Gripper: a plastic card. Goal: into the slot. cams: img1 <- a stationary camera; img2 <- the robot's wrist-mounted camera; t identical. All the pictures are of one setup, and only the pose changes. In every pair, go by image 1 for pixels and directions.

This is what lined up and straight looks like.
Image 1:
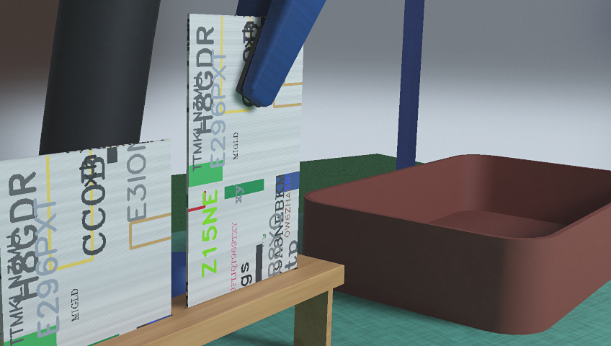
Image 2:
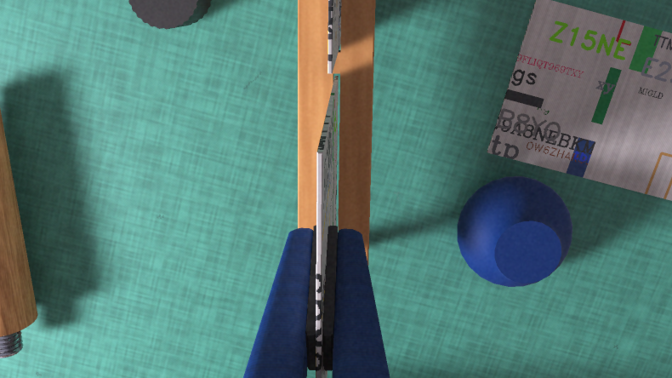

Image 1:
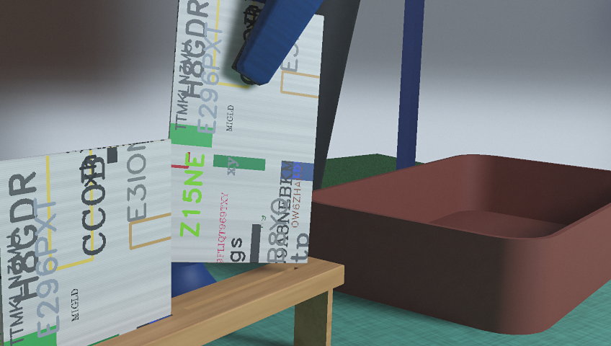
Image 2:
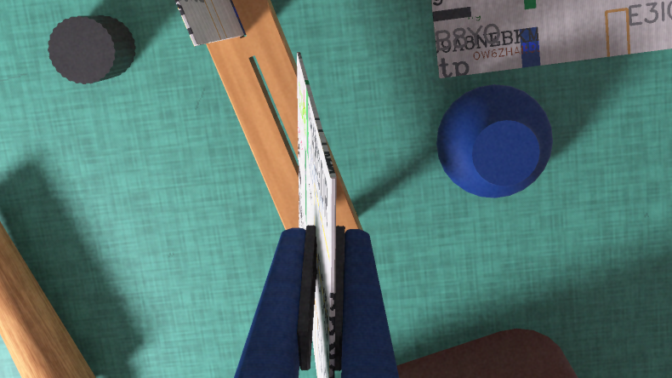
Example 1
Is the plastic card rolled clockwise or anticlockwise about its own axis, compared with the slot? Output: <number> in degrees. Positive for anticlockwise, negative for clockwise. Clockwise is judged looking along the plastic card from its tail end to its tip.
-22
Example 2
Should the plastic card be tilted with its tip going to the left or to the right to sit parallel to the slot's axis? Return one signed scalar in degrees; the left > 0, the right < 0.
-3
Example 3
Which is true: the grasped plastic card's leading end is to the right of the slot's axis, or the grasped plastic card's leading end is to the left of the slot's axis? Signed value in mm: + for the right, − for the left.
-2.9
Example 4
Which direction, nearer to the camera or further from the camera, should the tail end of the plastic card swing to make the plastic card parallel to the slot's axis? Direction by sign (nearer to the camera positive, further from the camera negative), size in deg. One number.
12
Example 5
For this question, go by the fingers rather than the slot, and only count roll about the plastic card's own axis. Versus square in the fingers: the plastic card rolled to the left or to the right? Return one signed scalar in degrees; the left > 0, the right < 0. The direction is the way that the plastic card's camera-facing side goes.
0
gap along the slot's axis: 7.0 mm

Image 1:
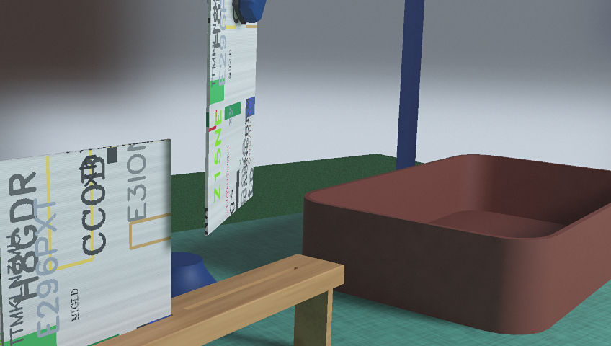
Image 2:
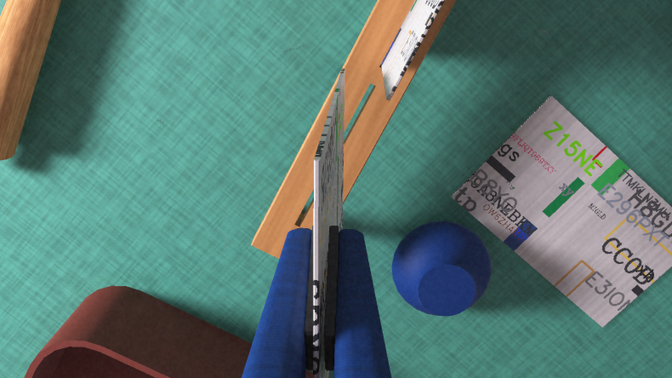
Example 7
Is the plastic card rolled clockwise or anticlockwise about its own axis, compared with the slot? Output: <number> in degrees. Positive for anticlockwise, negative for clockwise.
27
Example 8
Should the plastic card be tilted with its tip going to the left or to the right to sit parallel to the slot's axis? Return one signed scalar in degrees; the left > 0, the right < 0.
0
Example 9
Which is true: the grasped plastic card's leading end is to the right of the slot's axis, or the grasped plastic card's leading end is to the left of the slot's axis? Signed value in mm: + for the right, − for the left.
-5.1
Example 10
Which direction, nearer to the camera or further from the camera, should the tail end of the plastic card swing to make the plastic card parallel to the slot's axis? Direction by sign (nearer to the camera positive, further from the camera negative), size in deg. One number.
0
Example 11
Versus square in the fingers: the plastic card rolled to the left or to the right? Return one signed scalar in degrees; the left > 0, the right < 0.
0
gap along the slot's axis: 25.4 mm

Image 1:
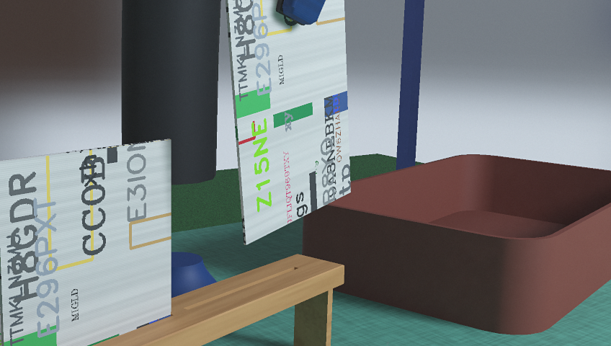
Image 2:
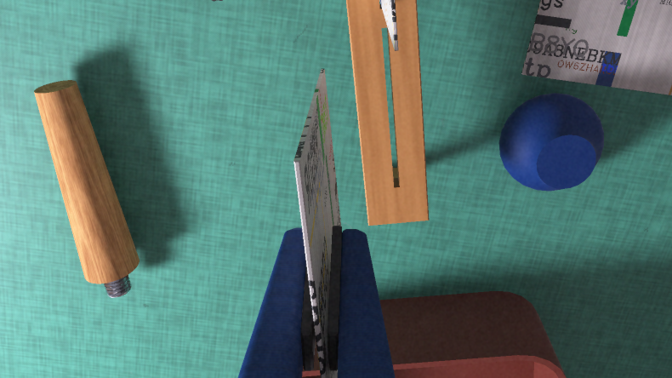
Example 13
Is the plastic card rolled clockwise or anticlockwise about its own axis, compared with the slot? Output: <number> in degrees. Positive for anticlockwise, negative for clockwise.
0
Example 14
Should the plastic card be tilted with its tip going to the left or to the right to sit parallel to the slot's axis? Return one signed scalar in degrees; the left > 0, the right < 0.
5
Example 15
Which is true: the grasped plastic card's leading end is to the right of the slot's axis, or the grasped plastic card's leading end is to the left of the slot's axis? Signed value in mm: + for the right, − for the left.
17.2
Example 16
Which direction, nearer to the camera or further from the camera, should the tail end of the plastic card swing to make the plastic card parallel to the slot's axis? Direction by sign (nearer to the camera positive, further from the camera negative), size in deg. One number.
-6
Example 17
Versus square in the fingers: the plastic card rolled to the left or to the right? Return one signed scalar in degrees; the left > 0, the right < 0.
-6
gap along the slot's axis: 25.8 mm

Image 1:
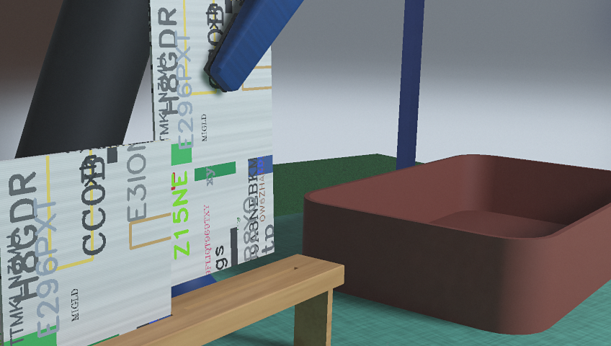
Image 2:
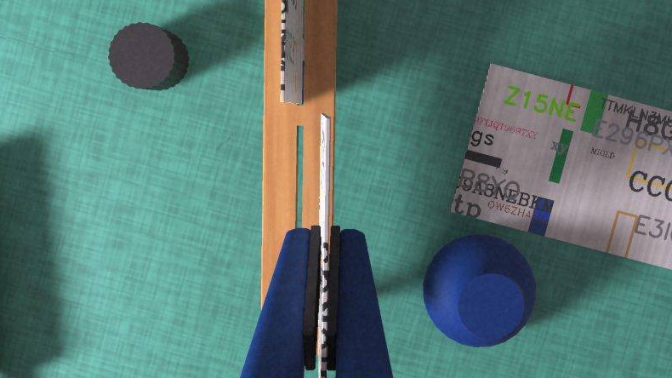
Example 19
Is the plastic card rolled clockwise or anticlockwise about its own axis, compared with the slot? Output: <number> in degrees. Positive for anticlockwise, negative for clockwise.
0
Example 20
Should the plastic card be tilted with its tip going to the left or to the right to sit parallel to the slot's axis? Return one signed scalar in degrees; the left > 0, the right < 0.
2
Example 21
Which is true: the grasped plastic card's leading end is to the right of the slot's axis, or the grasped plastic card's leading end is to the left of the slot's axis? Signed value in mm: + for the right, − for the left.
-8.0
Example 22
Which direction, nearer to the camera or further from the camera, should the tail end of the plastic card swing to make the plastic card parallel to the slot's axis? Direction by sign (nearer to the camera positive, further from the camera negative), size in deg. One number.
2
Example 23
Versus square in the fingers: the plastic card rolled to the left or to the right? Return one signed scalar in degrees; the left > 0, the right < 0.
0
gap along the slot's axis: 5.3 mm
